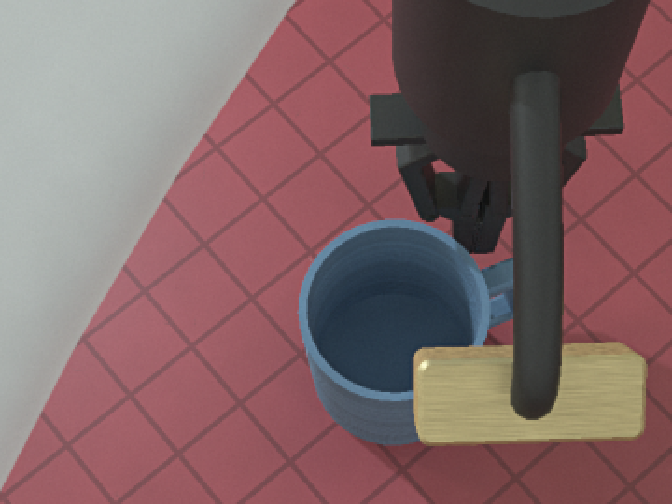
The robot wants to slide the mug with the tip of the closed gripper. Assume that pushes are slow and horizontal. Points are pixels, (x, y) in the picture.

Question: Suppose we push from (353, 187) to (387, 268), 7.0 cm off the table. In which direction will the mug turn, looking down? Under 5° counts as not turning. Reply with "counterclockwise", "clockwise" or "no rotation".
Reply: no rotation
